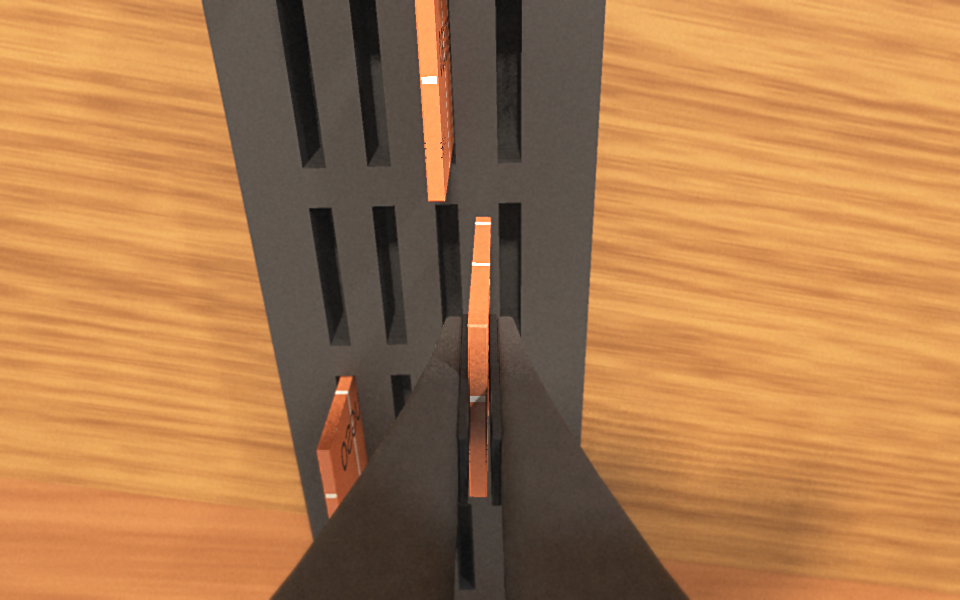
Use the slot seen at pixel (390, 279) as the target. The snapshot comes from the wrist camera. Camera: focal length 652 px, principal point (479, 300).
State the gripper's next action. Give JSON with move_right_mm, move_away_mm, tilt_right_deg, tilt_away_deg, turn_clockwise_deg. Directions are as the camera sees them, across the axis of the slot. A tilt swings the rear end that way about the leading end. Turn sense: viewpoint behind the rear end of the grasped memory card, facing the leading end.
{"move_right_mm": -14.9, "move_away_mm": 3.9, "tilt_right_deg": 1, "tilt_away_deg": 0, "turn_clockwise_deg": -2}
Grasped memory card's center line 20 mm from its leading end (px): (480, 359)
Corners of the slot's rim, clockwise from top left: (371, 206), (394, 205), (407, 344), (386, 344)
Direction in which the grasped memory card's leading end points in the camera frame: [0.02, -0.47, 0.88]
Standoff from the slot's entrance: 7.0 mm
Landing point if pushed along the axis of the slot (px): (482, 270)
